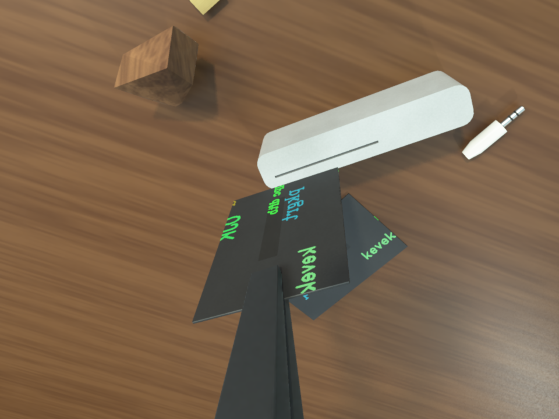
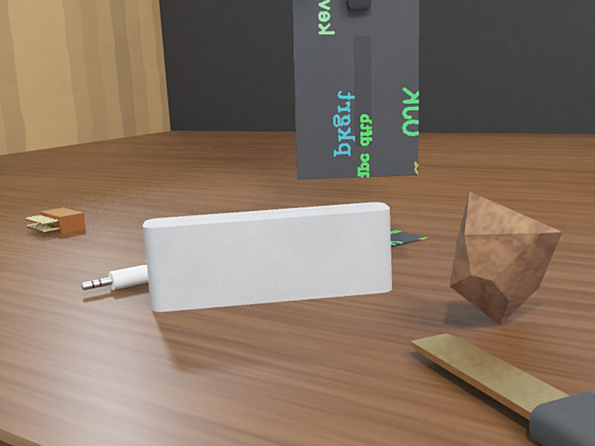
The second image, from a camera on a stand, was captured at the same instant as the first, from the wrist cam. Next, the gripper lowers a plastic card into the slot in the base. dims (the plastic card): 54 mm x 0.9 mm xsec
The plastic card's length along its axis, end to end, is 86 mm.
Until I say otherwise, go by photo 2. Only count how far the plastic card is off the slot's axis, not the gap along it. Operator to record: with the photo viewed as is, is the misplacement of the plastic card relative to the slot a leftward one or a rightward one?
Rightward
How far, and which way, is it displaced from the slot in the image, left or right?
21.2 mm right
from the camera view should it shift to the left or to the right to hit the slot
to the left
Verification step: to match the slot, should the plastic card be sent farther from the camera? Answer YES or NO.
NO
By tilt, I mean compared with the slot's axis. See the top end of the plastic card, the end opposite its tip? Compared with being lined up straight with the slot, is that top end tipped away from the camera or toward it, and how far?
Away from the camera, 2 degrees.
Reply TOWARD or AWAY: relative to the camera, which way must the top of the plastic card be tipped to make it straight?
TOWARD
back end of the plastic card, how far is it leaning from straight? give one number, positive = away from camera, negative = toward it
+2°
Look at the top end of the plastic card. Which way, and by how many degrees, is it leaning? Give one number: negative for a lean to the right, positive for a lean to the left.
-2°
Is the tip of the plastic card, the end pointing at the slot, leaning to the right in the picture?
No
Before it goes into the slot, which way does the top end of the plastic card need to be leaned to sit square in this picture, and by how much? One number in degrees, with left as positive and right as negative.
2°
